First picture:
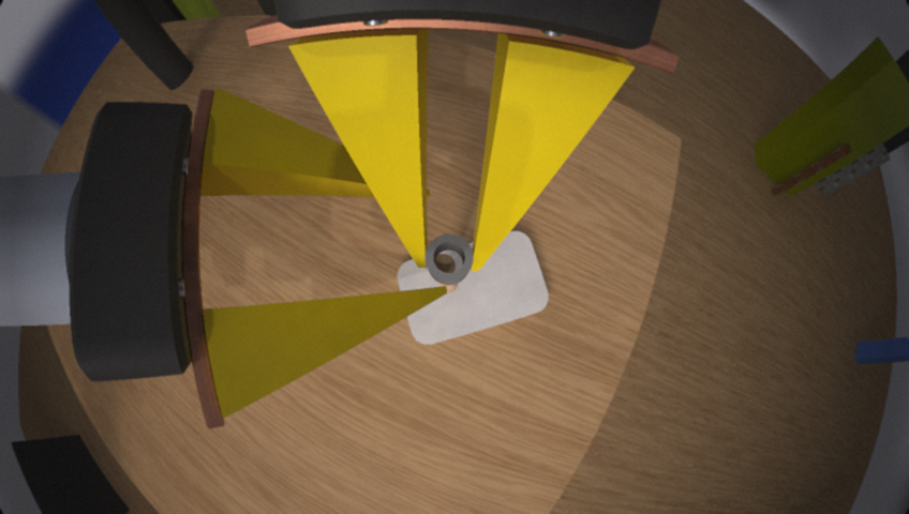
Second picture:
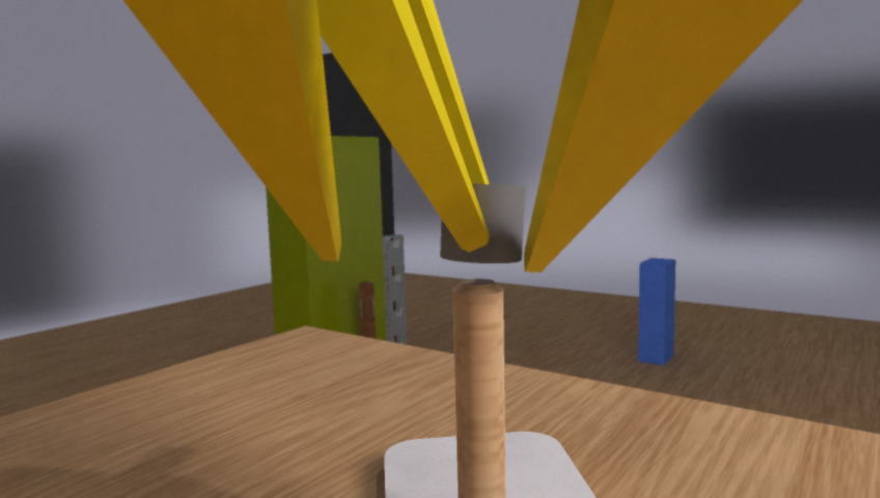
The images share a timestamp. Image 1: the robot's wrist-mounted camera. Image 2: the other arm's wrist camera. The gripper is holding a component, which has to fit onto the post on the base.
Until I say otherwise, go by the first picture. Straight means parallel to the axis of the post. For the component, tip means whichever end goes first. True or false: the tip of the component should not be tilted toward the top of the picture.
True

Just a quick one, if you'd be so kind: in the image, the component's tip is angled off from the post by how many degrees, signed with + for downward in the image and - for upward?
-3°

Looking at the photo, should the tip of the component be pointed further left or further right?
It should be pointed further right.

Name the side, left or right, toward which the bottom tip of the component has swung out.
left

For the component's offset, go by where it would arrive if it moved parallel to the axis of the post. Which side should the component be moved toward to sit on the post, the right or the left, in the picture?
left
